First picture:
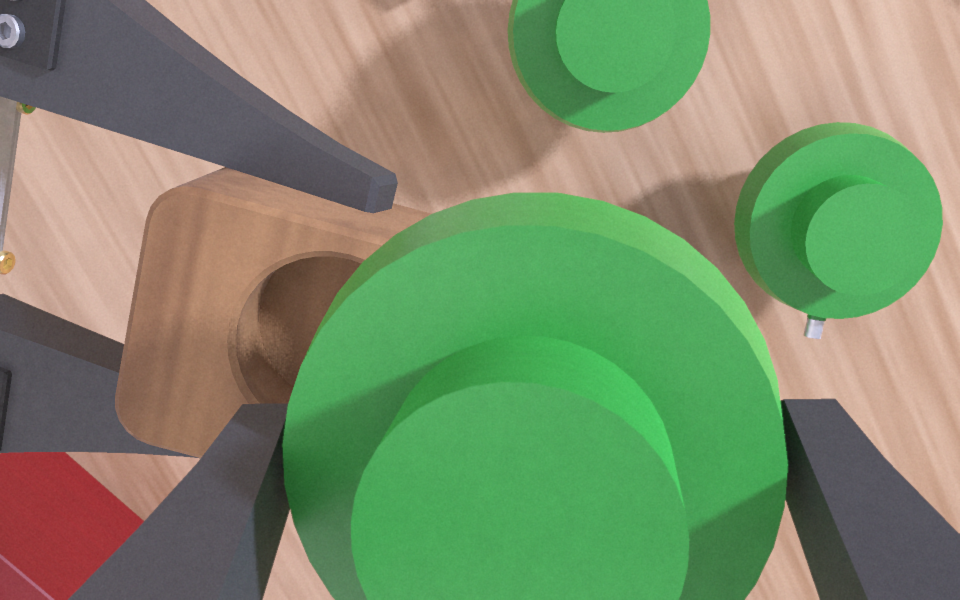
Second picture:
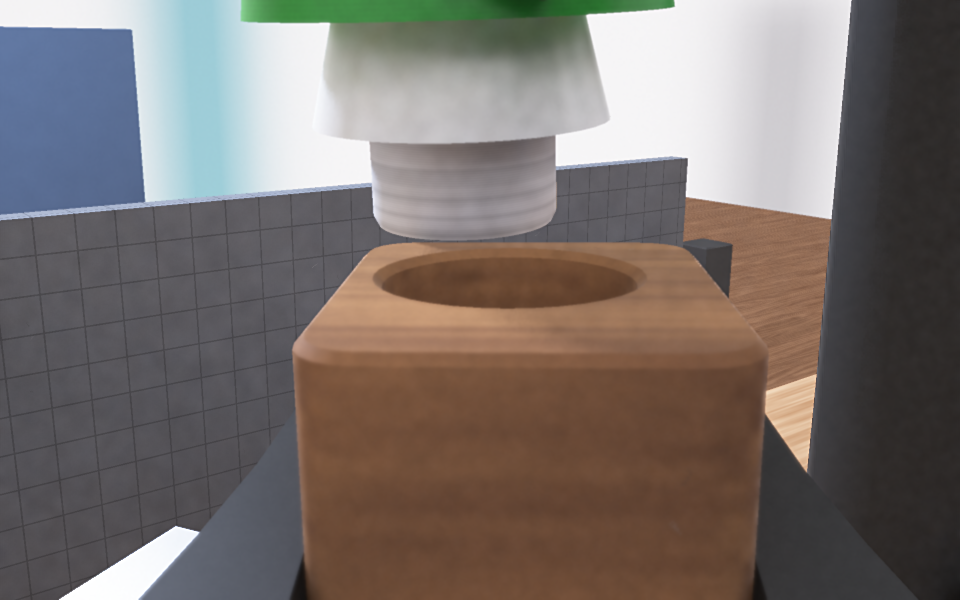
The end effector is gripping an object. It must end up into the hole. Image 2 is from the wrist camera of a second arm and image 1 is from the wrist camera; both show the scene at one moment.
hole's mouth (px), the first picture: [327, 350]
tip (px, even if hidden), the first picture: [545, 365]
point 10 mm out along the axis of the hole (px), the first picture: [313, 372]
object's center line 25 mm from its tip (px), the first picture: [536, 422]
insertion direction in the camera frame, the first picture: [0.05, -0.25, 0.97]
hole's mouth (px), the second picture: [509, 274]
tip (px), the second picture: [465, 218]
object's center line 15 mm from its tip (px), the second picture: [461, 114]
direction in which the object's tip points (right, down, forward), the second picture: [0.03, 0.95, 0.31]
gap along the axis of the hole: 1.0 mm
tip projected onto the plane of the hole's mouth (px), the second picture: [465, 225]
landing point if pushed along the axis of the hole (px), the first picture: [545, 363]
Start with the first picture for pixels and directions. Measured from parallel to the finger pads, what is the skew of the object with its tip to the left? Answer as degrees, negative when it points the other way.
-4
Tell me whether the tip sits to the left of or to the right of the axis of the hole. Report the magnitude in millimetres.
right, 31.9 mm
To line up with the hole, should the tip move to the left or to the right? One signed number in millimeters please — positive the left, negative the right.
31.9
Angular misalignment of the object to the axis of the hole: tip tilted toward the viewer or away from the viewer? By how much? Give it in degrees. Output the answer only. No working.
away, 1°
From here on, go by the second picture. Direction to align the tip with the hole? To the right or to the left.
right
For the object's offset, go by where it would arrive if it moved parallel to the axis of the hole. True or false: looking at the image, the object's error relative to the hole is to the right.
False
